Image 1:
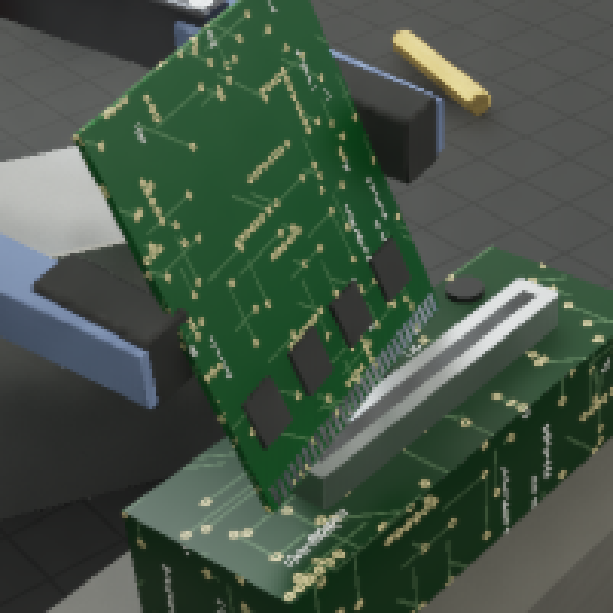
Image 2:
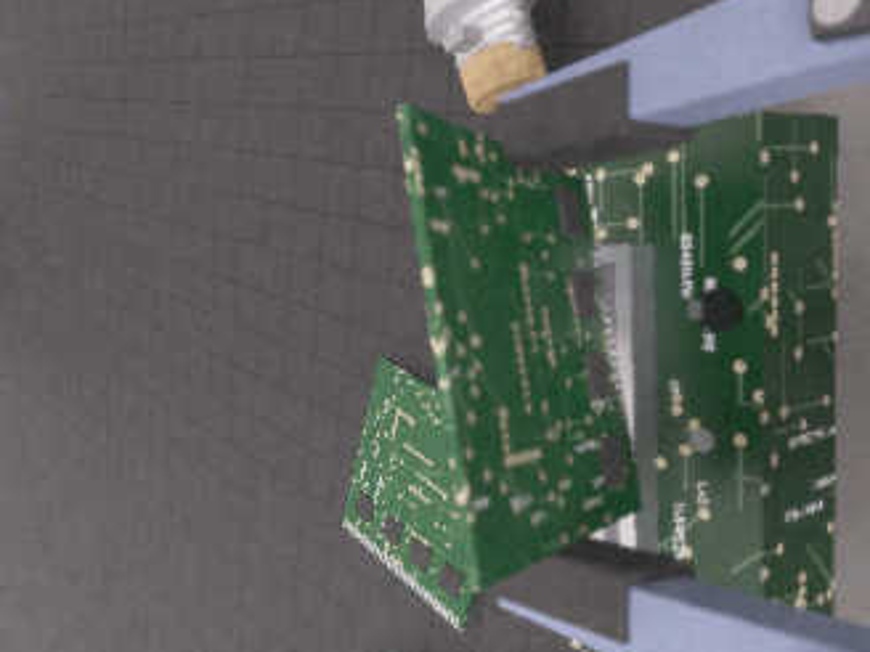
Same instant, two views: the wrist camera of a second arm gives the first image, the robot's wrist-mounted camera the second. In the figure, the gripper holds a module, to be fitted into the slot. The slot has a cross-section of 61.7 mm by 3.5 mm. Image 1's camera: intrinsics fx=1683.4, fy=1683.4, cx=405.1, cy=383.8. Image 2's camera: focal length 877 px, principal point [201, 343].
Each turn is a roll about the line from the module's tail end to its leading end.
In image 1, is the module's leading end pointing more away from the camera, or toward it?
away

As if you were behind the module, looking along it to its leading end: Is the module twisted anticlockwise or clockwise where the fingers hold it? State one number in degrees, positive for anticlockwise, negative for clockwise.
9
